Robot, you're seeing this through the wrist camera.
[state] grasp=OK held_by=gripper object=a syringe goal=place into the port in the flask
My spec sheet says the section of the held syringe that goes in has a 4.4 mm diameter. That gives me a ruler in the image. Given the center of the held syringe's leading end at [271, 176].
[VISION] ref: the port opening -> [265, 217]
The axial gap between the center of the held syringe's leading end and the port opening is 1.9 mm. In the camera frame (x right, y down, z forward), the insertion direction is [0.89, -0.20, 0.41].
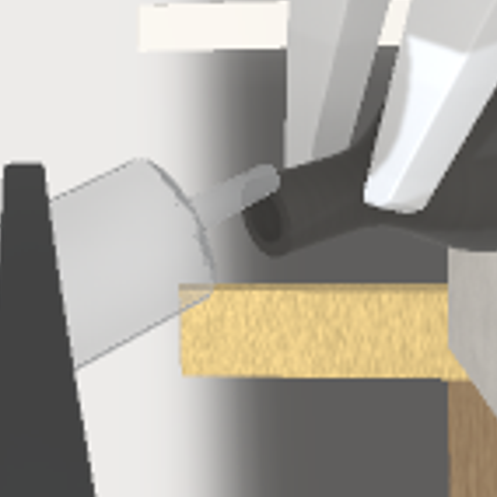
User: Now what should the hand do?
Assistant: Tilt the syringe's rear end 9° up in the image and 4° toward the camera, pivoting on its leading end. Shift the syringe 5 mm down in the image and 7 mm away from the camera. Then push it straight in.
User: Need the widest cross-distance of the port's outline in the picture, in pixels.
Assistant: 54 px
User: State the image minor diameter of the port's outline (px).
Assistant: 29 px
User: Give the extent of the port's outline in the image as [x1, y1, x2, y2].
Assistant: [249, 192, 282, 243]
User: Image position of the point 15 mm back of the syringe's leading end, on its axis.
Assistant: [175, 225]
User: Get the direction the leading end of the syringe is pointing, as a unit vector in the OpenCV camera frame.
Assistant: [0.85, -0.36, 0.38]
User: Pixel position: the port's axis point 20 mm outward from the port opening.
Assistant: [136, 258]
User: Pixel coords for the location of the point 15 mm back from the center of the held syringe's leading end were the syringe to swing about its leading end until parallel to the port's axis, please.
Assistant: [171, 206]
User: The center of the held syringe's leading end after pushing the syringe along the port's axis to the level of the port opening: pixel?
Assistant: [283, 172]
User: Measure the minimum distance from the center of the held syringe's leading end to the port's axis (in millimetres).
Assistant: 9 mm
